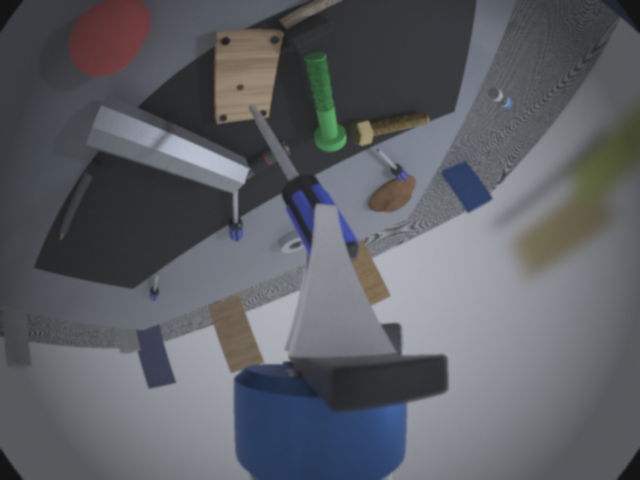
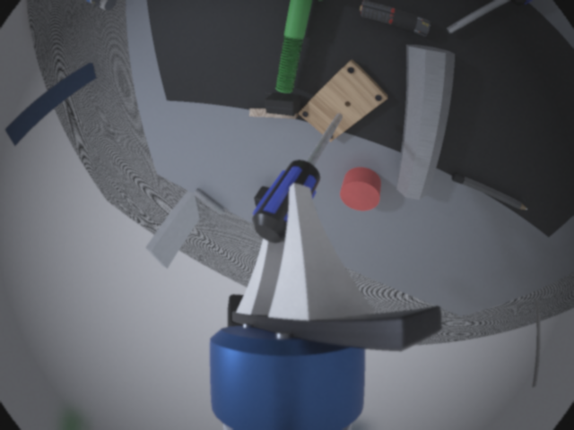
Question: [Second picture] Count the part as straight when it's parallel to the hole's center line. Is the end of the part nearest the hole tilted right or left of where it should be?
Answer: right
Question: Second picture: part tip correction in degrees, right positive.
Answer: -4
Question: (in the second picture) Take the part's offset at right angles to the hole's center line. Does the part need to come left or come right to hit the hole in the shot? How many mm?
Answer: Right, 2.4 mm
